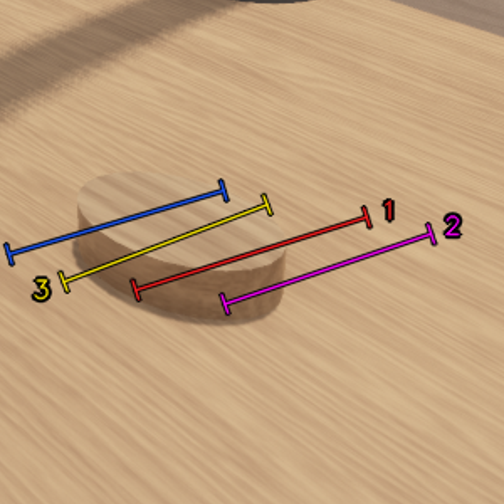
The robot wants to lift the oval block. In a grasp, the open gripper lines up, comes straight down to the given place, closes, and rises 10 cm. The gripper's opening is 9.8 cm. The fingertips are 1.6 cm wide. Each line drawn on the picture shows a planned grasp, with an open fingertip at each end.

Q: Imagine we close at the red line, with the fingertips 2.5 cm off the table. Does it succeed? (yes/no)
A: no
